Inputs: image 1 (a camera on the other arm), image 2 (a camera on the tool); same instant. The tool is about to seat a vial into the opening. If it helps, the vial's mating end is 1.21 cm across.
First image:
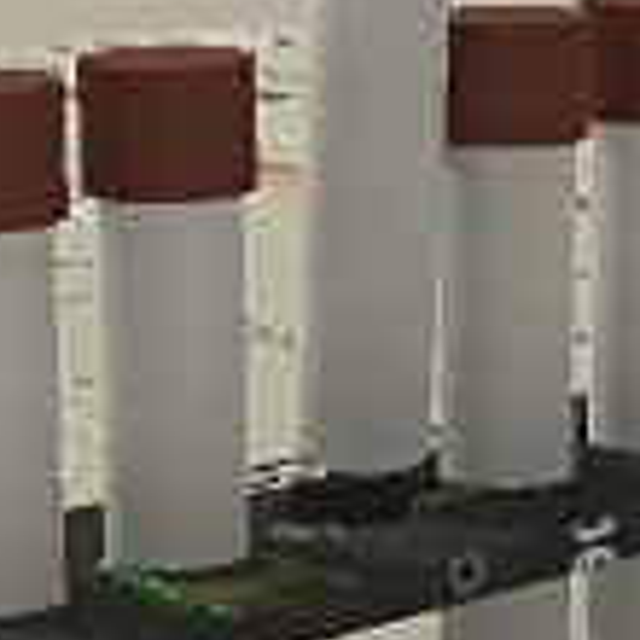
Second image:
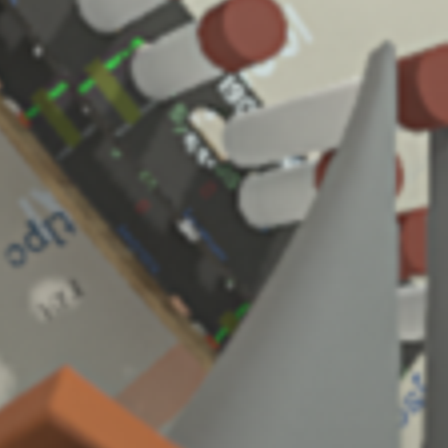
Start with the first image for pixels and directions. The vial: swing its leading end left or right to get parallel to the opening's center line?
right

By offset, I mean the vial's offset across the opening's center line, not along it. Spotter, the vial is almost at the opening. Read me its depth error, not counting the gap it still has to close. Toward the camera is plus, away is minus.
-6.2 mm

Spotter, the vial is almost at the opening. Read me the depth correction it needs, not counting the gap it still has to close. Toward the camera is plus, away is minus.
+6.2 mm

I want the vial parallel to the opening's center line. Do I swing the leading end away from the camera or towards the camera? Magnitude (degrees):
towards, 2 degrees

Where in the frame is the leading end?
[361, 455]

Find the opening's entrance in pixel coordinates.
[347, 505]

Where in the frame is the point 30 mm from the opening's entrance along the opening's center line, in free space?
[345, 163]

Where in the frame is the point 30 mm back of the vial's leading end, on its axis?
[374, 120]

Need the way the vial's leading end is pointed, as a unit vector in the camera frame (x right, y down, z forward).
[-0.02, 0.96, 0.28]

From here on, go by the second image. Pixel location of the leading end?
[244, 140]

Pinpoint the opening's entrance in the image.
[213, 136]

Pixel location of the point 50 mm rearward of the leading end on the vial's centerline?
[373, 105]

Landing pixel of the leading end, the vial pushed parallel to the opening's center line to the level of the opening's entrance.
[237, 142]

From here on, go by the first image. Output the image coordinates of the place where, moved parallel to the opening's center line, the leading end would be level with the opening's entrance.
[361, 486]

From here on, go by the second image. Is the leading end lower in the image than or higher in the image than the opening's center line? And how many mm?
lower, 3.1 mm

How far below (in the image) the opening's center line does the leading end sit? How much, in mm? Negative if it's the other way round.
3.1

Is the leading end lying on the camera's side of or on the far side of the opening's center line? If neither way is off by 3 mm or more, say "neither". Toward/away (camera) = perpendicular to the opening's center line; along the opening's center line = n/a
far side

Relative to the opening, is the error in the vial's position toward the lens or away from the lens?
Away from the lens
